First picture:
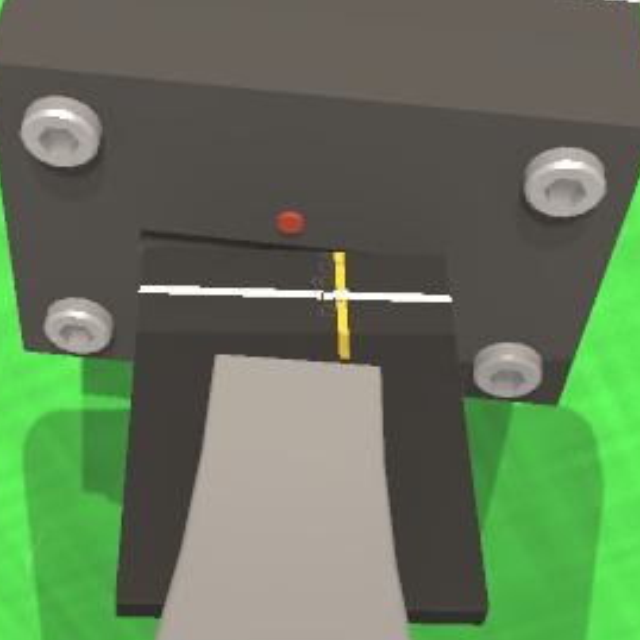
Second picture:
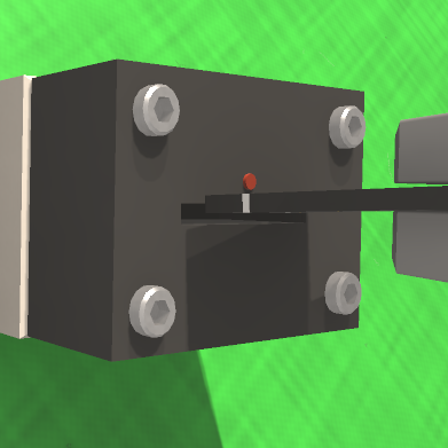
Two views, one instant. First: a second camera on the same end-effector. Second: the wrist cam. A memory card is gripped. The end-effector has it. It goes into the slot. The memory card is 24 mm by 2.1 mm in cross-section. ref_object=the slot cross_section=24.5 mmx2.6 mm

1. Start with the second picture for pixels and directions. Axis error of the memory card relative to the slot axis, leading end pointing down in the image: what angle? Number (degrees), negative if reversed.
3

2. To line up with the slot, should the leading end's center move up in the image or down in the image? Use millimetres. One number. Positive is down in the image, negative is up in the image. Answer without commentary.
1.2

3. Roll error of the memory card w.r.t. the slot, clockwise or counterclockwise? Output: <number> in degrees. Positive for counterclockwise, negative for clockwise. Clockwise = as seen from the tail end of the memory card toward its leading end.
0

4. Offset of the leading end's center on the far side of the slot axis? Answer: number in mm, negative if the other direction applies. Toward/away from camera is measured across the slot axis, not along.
0.5

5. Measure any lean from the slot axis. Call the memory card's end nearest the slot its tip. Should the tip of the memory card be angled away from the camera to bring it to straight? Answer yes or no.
yes

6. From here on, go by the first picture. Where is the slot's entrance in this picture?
[287, 255]

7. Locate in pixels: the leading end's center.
[293, 258]

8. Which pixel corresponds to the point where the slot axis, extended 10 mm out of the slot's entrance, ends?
[276, 352]

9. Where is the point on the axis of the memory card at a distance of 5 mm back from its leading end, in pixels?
[295, 304]

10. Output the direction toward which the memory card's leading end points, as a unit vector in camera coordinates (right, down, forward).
[0.00, -0.74, 0.68]

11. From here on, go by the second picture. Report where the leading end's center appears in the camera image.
[260, 204]

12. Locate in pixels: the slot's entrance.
[247, 213]

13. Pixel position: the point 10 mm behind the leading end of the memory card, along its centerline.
[350, 202]

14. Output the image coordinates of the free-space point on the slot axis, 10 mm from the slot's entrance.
[330, 216]

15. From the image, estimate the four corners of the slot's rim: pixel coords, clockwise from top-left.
[181, 203], [306, 203], [305, 223], [180, 225]

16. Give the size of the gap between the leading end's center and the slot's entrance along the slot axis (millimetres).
1.3

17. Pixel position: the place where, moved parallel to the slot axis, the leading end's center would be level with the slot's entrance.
[250, 204]

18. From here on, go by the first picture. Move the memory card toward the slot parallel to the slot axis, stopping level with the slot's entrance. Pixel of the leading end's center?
[295, 246]
